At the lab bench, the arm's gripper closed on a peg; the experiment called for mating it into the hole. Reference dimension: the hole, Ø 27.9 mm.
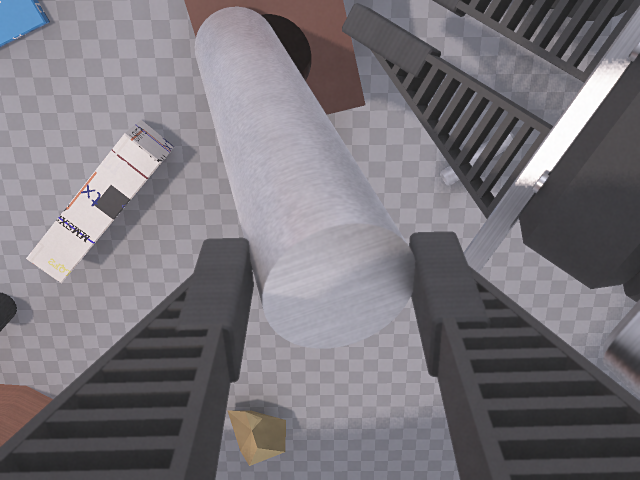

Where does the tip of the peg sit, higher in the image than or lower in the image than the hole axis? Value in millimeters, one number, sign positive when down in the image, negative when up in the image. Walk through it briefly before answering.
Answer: Tip at x=236, y=49, hole at x=269, y=58
Gap along the axis ≈ 4.5 mm
Pushed straight in, it lands at x=238, y=47
Its miss has a component of 11.2 px up in the image
Scale that way ≈ 3.14 px/mm
Offset = 11.2 / 3.14 = 3.6 mm
Answer: -3.6
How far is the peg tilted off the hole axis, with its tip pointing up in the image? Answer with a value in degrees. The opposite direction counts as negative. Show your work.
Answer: Tip at x=236, y=49
50 mm back along its center line: x=263, y=111
If it were straight, that would be at x=210, y=71
The difference has a component of 41.7 px down in the image
At about 4.0 px/mm, that's 41.7 / 4.0 = 10.4 mm
Its tail end leans asin(10.4 / 50) = 12° that way, so its tip points up in the image
Answer: 12
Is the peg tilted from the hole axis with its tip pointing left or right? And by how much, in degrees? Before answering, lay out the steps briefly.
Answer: Tip at x=236, y=49
50 mm back along its center line: x=263, y=111
If it were straight, that would be at x=210, y=71
The difference has a component of 49.3 px right
At about 3.94 px/mm, that's 49.3 / 3.94 = 12.5 mm
Its tail end leans asin(12.5 / 50) = 14° that way, so its tip points left
Answer: 14 degrees left
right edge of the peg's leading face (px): x=276, y=45
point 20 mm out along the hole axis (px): x=264, y=67
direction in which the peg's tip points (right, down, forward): [-0.25, -0.57, 0.78]
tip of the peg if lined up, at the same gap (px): x=268, y=60
